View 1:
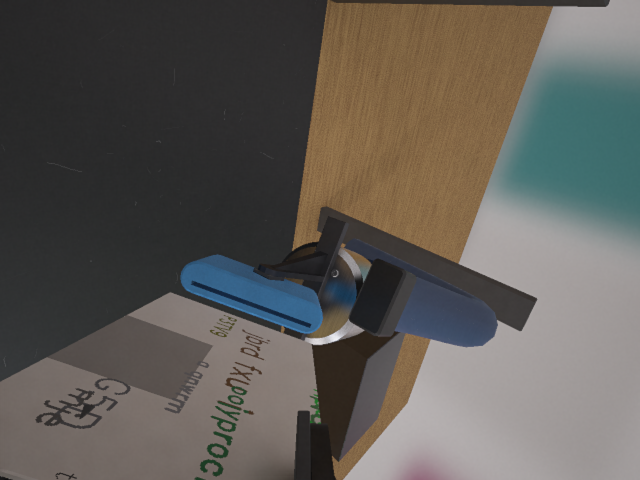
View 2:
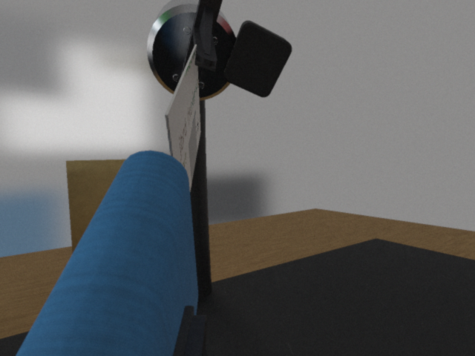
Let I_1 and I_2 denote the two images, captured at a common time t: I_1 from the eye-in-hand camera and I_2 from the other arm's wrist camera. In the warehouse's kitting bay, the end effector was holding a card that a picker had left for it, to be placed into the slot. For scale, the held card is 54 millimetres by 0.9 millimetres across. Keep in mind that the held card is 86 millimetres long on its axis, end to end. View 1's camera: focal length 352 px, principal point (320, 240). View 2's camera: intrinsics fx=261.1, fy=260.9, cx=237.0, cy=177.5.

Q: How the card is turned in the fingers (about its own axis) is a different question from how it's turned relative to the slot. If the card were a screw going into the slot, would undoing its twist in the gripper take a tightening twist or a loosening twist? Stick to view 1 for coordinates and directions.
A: It would take a loosening twist of 18 degrees.
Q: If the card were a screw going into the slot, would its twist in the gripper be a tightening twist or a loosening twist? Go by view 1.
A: It would be a tightening twist of 18 degrees.
